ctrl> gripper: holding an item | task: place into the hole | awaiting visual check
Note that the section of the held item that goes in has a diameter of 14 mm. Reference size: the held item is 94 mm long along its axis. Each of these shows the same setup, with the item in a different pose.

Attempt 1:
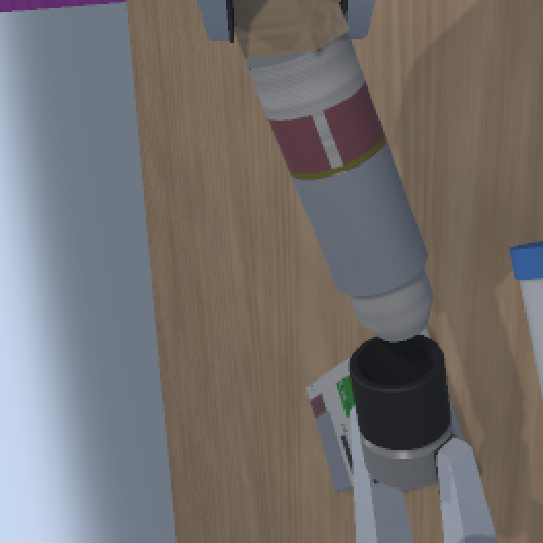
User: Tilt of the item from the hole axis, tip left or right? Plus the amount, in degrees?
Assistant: Right, 11°
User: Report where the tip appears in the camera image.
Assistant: (402, 325)
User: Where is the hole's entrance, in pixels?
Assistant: (395, 359)

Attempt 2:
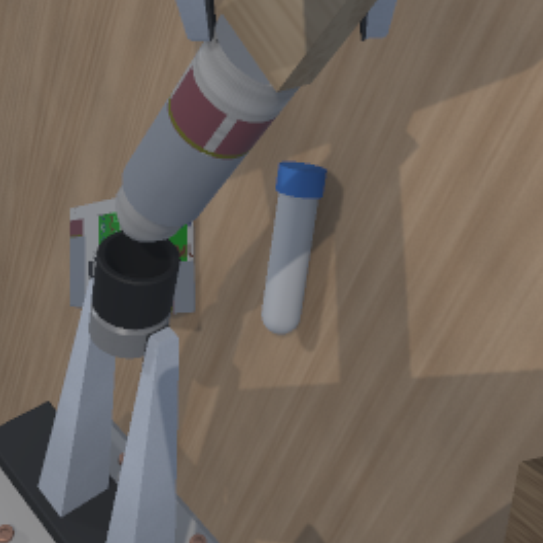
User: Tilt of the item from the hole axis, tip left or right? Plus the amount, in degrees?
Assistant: Left, 16°
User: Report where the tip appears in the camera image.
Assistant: (141, 221)
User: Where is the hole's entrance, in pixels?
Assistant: (139, 254)

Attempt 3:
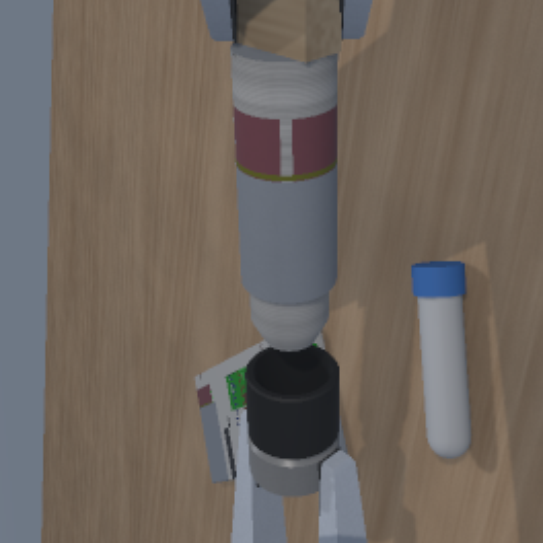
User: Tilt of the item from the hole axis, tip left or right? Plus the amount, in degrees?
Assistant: 0°
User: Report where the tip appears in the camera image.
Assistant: (290, 335)
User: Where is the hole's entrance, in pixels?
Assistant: (292, 369)

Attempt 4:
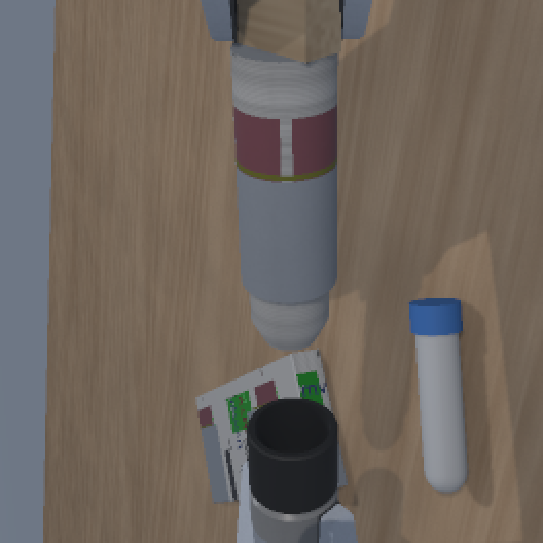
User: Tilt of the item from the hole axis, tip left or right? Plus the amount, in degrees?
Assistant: 0°
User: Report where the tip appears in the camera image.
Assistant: (290, 335)
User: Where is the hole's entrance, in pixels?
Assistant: (292, 426)

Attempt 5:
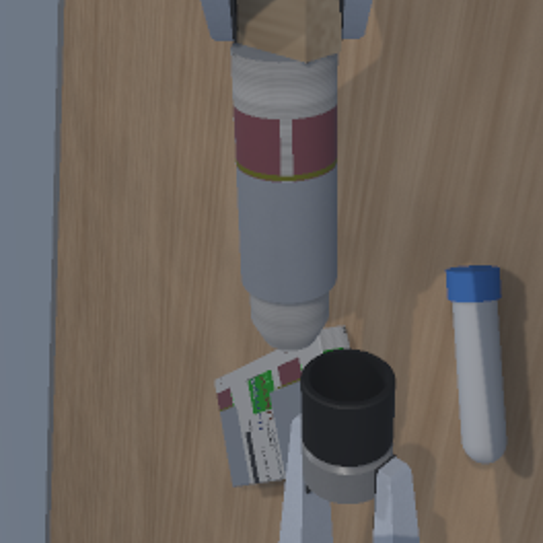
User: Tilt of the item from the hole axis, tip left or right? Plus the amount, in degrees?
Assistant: 0°
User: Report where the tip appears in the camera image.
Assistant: (290, 335)
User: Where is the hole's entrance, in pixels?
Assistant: (348, 376)
